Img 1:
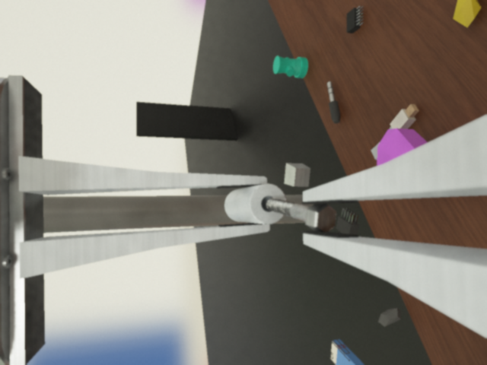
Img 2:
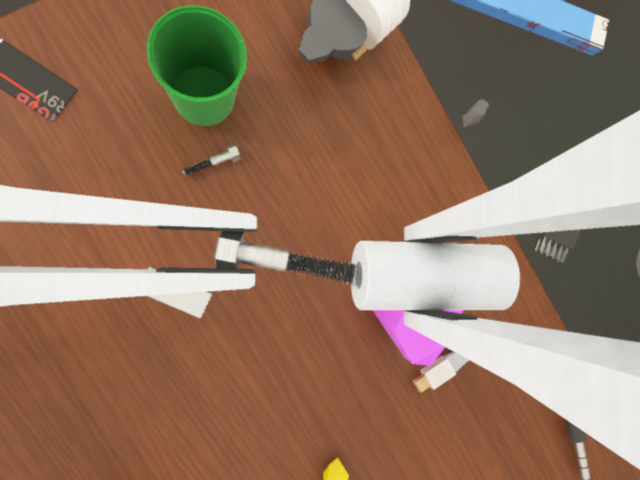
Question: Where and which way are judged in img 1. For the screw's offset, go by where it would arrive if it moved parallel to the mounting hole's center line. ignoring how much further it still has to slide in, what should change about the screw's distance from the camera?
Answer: make it closer
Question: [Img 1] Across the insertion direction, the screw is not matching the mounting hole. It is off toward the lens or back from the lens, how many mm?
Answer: Back from the lens, 1.2 mm.
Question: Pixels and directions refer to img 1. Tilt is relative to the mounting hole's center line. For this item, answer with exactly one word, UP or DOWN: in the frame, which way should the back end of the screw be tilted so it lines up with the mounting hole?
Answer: UP
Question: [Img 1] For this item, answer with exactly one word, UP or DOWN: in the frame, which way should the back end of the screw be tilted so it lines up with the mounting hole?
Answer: UP
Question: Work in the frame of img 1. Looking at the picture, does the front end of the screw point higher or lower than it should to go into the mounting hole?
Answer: higher
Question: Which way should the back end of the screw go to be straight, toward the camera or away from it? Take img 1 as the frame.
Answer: Toward the camera, by 8°.
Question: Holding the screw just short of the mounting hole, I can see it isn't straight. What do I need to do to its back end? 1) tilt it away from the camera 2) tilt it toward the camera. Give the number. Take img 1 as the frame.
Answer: 2
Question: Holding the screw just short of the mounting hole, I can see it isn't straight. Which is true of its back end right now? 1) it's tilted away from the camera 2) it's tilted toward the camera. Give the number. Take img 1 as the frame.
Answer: 1
